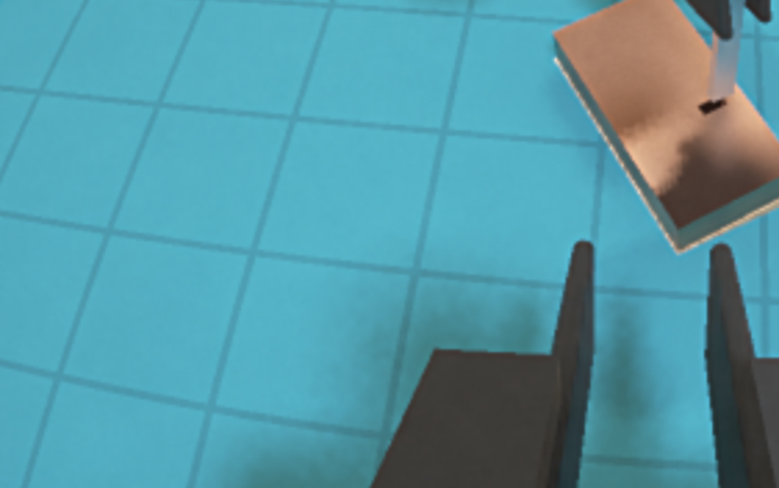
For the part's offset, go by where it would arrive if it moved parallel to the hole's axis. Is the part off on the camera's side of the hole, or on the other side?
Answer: the other side
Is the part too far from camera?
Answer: Yes
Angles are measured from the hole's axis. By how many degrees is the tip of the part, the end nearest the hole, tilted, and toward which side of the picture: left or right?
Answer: 2.5° to the left
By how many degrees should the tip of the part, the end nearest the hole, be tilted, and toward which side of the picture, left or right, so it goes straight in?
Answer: 2.5° to the right
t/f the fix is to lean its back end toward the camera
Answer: true
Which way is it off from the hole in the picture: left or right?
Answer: Right
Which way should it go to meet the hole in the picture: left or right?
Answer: Left
